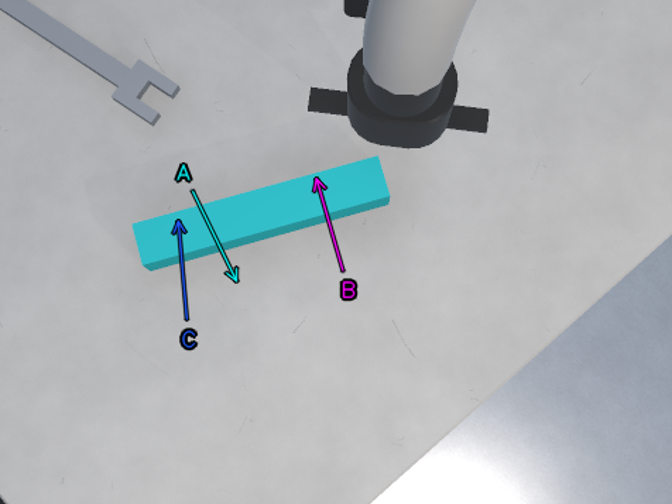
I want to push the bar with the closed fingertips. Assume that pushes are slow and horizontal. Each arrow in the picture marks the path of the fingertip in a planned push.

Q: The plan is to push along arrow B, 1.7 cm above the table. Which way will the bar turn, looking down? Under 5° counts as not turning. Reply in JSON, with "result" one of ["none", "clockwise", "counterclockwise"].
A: {"result": "counterclockwise"}
